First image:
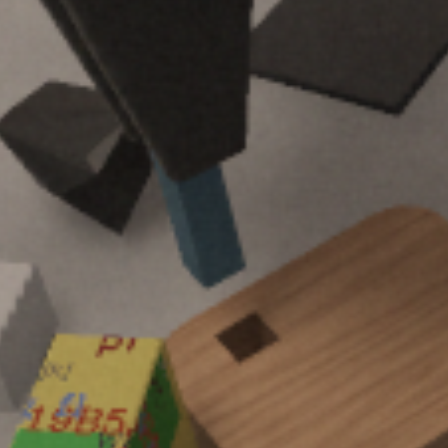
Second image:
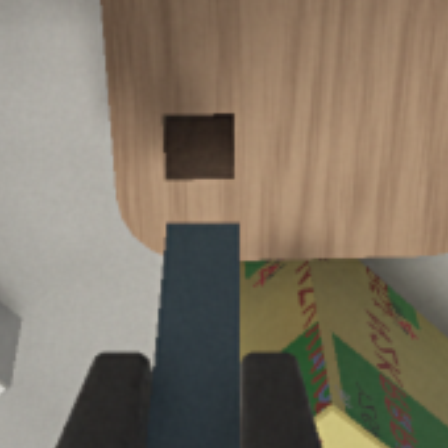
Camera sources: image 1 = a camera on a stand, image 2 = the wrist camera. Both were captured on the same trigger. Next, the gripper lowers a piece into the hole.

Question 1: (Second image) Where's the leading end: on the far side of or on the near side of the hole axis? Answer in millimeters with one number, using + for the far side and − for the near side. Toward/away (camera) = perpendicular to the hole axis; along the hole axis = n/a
+3.0
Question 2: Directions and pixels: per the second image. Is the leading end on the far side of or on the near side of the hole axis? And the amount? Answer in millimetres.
3.0 mm to the far side
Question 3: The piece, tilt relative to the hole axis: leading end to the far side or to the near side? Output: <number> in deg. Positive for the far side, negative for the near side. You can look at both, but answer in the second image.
+1
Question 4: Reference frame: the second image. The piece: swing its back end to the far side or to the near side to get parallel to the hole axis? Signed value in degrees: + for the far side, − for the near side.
+1
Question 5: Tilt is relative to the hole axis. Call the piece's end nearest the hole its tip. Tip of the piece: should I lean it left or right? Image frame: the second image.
Left.
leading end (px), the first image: [214, 266]
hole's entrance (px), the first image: [247, 337]
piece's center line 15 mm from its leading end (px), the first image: [200, 214]
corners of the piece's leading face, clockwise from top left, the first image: [183, 265], [223, 244], [246, 267], [206, 290]
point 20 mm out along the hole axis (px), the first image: [231, 275]
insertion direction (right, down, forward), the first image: [0.07, 0.74, 0.67]
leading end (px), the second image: [203, 254]
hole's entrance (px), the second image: [199, 147]
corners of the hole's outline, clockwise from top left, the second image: [162, 115], [234, 113], [234, 178], [165, 180]
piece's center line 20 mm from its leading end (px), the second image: [200, 340]
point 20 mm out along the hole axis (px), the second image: [202, 216]
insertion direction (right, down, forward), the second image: [-0.04, -0.66, 0.75]
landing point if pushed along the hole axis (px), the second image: [199, 165]
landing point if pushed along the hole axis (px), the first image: [235, 344]
